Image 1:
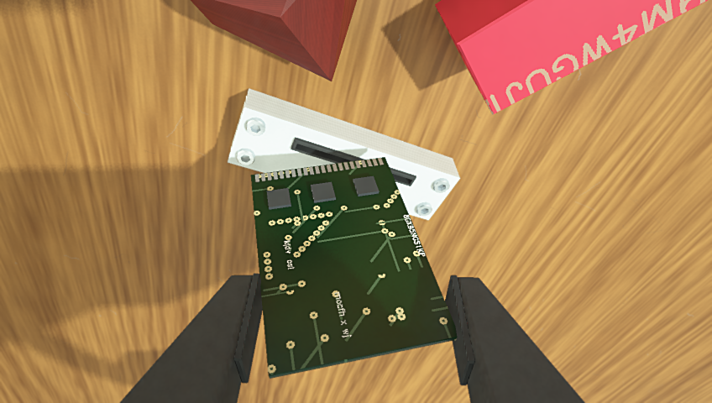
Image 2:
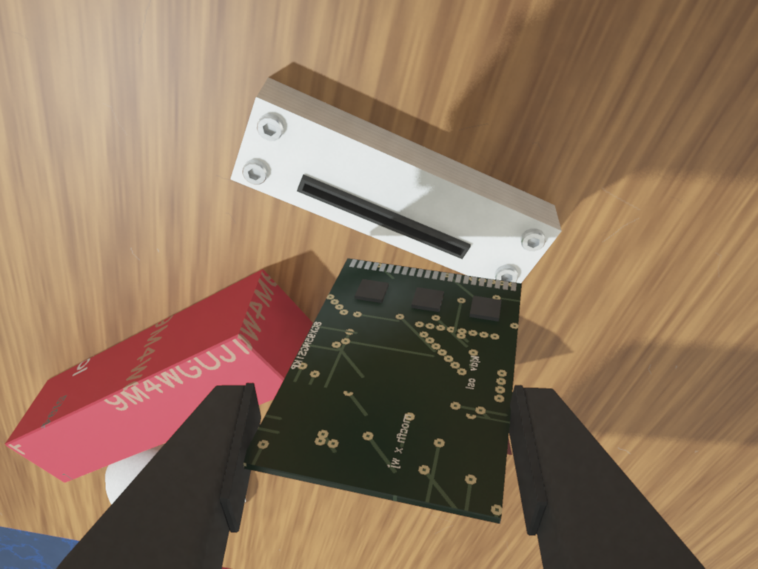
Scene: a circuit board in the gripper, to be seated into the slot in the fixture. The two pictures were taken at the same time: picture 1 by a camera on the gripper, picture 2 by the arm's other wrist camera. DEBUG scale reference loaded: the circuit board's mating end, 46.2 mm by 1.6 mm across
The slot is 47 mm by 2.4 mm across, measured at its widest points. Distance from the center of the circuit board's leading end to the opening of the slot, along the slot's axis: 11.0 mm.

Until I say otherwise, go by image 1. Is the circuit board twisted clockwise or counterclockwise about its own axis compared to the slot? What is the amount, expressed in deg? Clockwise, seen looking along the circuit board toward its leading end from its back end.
Counterclockwise, 23°

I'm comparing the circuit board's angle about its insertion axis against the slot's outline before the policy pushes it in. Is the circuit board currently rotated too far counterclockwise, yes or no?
Yes.

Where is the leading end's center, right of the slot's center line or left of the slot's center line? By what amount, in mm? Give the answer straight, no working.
Left, 13.0 mm

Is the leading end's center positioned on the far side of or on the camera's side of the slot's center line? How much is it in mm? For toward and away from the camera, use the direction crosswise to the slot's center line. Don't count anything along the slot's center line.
Camera's side, 8.5 mm

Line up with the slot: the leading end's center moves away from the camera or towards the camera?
Away

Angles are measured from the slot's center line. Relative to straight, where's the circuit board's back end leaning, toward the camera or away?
It's leaning away from the camera.

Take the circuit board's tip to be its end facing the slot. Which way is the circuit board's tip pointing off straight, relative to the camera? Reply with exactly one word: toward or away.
toward

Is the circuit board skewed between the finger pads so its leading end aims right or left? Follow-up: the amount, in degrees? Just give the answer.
Left, 13°

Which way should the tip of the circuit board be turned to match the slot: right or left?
Right

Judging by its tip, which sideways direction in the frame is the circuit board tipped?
Left

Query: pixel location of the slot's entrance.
[356, 164]

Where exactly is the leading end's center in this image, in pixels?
[319, 166]

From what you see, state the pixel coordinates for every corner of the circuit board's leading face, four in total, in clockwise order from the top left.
[251, 174], [384, 156], [383, 160], [252, 177]

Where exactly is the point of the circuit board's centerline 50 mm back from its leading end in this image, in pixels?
[350, 289]

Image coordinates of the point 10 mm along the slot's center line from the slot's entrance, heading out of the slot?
[357, 182]

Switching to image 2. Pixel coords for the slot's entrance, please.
[385, 220]

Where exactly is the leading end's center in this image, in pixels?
[432, 272]

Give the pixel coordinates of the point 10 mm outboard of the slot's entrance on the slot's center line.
[382, 242]

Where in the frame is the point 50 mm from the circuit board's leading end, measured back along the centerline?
[390, 411]

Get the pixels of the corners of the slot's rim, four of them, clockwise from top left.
[304, 183], [464, 249], [460, 255], [301, 190]

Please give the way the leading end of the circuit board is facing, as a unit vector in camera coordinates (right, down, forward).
[0.23, -0.57, 0.79]

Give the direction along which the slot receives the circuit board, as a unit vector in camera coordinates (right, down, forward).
[0.08, -0.63, 0.77]

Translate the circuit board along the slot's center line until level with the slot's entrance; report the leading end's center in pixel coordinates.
[432, 247]

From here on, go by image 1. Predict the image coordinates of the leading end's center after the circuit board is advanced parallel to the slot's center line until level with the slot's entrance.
[319, 148]

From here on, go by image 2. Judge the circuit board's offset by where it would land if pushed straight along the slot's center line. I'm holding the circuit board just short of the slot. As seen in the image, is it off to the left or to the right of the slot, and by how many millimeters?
To the right, 13.5 mm

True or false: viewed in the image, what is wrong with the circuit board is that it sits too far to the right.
True
